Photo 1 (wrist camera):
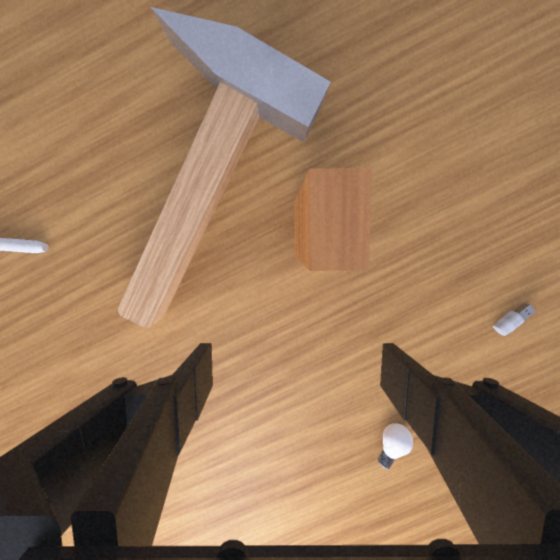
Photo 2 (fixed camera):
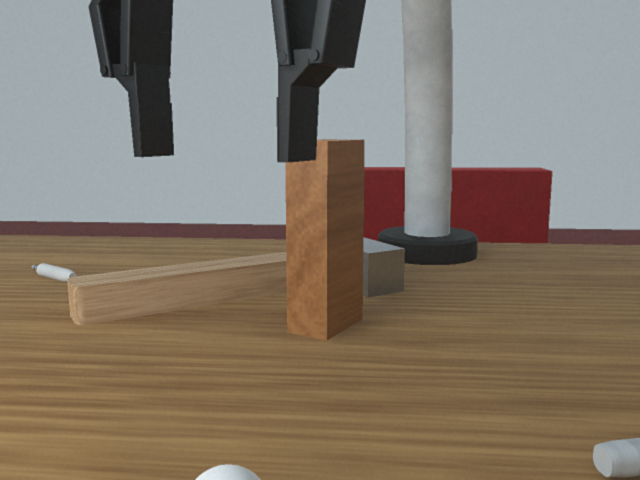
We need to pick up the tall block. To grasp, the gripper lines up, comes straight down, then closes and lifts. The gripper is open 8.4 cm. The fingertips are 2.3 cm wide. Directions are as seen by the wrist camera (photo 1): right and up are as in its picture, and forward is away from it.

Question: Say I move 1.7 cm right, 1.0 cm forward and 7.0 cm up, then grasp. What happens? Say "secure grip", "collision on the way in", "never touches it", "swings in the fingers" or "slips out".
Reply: secure grip
